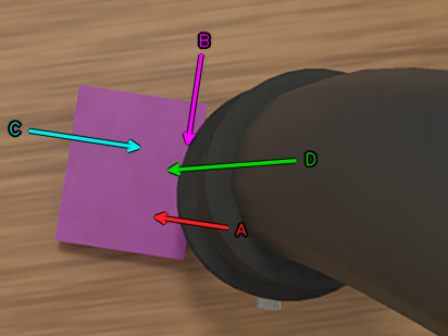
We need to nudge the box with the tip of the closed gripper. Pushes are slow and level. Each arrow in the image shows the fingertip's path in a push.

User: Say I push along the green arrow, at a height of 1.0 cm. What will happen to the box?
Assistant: It slides along with almost no turn.
